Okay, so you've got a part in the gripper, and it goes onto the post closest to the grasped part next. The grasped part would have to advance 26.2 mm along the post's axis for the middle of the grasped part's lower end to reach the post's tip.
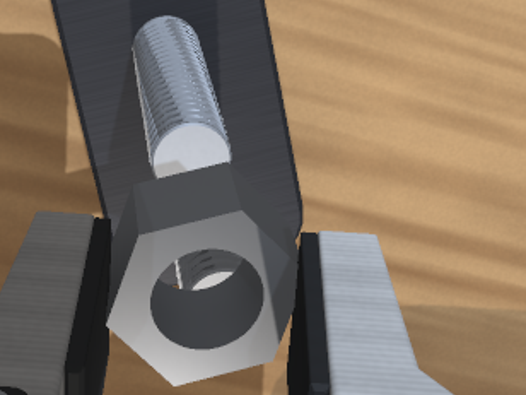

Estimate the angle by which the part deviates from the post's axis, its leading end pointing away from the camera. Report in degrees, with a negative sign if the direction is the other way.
0
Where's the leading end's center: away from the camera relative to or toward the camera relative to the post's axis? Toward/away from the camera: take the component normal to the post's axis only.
toward
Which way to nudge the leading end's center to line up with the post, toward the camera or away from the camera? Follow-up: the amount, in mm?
away, 5 mm
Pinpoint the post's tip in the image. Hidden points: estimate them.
(191, 160)
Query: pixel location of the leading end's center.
(195, 243)
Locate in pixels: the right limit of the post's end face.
(230, 151)
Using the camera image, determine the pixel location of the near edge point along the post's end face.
(183, 124)
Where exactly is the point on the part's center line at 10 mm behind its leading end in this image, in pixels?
(207, 298)
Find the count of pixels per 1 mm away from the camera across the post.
6.3
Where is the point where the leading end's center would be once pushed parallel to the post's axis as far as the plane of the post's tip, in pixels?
(173, 133)
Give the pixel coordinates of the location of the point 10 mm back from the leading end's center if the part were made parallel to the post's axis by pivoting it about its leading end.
(207, 298)
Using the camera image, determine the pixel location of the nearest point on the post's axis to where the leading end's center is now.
(217, 274)
